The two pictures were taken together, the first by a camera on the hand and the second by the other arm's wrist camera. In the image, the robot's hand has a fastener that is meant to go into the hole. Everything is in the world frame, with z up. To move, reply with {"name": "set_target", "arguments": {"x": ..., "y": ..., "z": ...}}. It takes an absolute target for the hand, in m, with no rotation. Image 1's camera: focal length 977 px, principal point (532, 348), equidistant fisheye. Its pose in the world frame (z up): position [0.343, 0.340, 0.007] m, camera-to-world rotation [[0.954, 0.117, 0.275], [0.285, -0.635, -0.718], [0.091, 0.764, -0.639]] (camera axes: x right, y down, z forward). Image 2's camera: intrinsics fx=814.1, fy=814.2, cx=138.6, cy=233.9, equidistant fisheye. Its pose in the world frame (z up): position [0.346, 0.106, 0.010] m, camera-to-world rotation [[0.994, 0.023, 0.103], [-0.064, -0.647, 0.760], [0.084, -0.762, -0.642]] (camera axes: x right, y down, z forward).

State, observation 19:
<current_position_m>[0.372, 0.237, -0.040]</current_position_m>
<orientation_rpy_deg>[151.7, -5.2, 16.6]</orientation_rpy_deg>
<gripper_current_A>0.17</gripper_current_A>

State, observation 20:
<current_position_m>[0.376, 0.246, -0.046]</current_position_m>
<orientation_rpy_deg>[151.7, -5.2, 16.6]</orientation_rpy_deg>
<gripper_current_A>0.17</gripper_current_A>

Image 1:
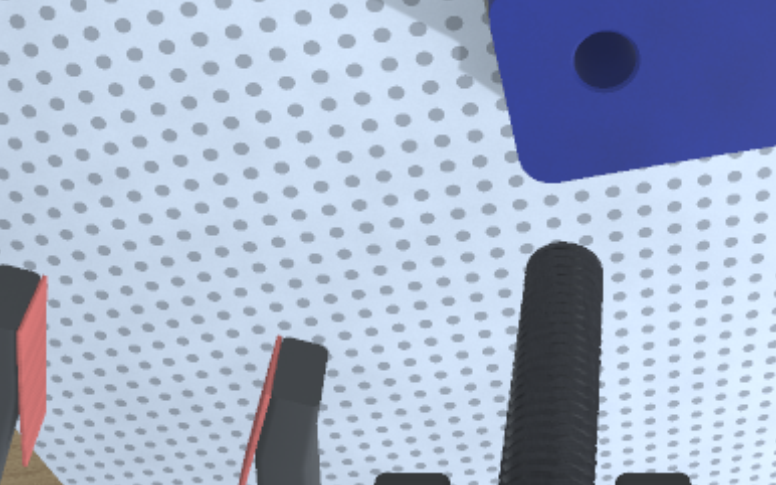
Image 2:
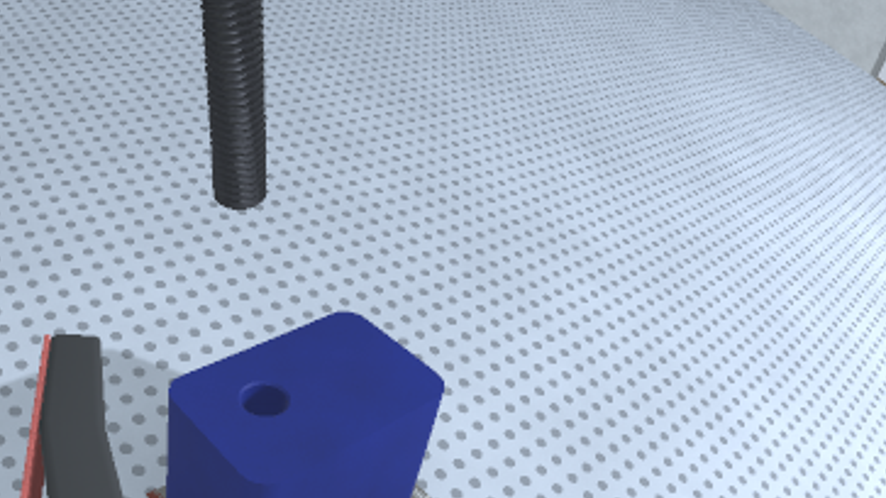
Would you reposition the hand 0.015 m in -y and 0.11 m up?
{"name": "set_target", "arguments": {"x": 0.376, "y": 0.231, "z": 0.064}}
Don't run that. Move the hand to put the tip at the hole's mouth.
{"name": "set_target", "arguments": {"x": 0.394, "y": 0.243, "z": -0.113}}
